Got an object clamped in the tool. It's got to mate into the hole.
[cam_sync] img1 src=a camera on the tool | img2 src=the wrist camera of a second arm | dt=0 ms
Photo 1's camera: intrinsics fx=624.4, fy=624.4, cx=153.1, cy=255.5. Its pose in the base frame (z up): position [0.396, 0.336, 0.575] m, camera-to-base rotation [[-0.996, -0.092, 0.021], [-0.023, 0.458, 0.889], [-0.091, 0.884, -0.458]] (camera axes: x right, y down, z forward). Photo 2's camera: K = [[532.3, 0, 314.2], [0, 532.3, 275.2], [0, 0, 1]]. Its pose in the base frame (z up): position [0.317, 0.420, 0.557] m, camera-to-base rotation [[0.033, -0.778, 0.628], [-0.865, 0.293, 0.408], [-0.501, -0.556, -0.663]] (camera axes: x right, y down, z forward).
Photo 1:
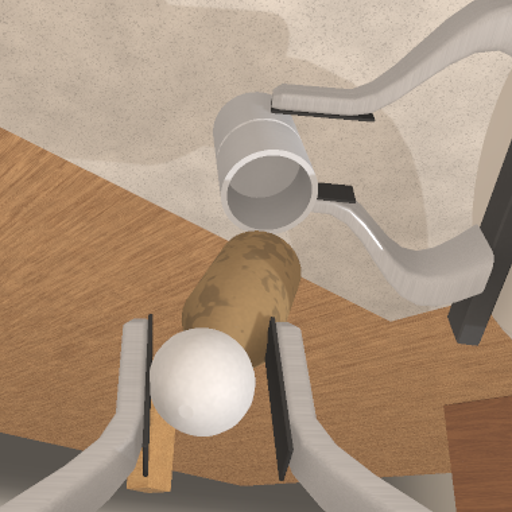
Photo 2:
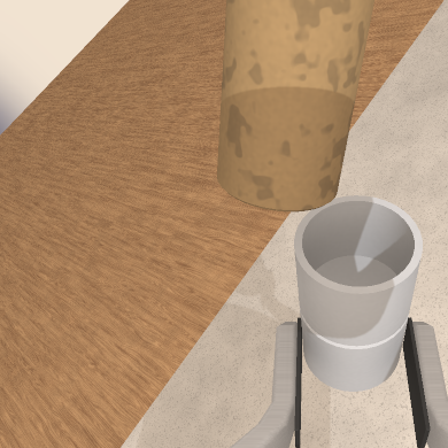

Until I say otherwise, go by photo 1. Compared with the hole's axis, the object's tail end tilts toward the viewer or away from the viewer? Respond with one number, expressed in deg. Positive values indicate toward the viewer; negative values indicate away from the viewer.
16.0
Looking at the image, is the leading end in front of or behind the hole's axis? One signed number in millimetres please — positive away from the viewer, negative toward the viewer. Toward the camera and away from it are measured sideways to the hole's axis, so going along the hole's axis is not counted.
10.9
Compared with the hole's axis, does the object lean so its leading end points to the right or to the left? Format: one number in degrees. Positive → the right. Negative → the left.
14.5
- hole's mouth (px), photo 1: (269,194)
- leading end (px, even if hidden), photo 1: (258,269)
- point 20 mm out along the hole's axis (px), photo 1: (282,245)
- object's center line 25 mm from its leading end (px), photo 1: (231,323)
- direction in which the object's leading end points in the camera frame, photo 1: [0.34, -0.36, 0.87]
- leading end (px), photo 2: (277,184)
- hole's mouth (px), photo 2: (358,241)
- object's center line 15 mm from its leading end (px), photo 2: (290,80)
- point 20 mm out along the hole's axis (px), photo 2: (363,141)
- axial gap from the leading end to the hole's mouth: 10.9 mm
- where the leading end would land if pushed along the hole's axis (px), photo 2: (283,233)
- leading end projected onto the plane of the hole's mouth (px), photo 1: (253,241)
